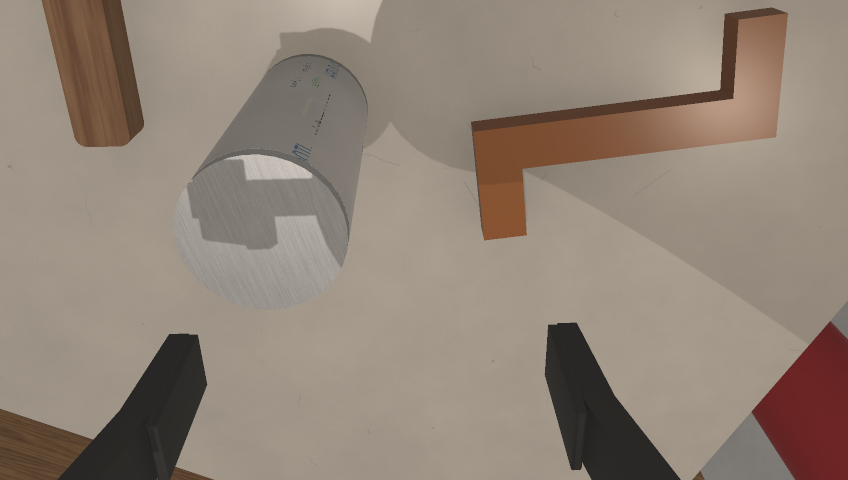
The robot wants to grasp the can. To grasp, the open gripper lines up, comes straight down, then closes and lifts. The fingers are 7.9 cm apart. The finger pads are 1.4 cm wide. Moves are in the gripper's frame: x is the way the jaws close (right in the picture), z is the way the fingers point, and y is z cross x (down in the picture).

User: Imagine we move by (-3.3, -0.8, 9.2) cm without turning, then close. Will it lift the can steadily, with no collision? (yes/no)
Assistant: yes

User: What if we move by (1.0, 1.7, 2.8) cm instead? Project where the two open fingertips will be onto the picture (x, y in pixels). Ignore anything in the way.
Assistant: (272, 349) and (559, 341)

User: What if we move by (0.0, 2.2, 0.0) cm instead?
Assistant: (217, 433) and (540, 423)

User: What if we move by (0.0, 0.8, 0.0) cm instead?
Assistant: (208, 386) and (544, 377)

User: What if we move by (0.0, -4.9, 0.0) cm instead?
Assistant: (165, 158) and (559, 148)

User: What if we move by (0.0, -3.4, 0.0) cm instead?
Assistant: (178, 226) and (555, 216)

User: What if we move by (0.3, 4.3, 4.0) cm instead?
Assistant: (266, 396) and (523, 389)

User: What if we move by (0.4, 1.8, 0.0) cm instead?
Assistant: (230, 420) and (557, 410)
